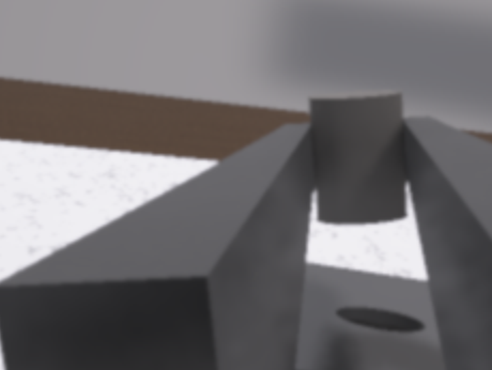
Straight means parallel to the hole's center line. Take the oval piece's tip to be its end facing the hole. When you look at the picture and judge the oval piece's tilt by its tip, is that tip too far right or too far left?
The tip is too far right.

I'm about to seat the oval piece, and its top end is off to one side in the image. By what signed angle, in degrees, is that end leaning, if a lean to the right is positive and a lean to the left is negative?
-12°

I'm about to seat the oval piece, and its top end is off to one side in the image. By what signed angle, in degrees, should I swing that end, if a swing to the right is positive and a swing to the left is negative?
12°

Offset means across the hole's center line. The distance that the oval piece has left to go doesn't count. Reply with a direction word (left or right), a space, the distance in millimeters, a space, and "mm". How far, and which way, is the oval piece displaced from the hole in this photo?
left 9.4 mm

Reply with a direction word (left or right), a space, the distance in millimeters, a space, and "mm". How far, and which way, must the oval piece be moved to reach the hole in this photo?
right 9.4 mm

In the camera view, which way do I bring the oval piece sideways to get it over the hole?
To the right
